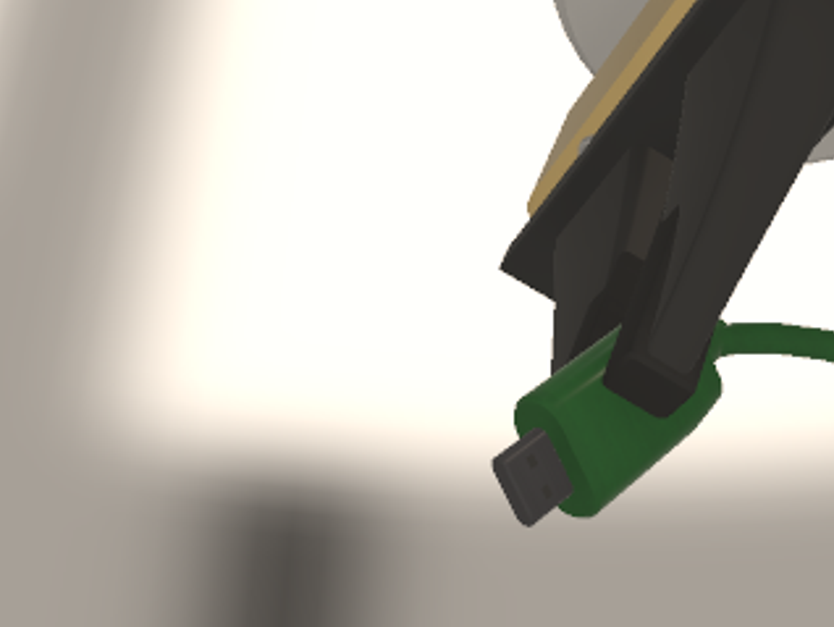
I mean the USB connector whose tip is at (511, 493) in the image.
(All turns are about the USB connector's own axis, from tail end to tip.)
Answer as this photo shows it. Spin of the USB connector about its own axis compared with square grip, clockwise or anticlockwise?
clockwise

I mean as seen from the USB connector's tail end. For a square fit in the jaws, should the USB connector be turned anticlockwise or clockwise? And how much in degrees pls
clockwise, 22°

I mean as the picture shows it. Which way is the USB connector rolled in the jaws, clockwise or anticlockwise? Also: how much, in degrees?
clockwise, 22°

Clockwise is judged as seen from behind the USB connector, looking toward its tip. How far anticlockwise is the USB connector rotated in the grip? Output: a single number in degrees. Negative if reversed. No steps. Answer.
+22
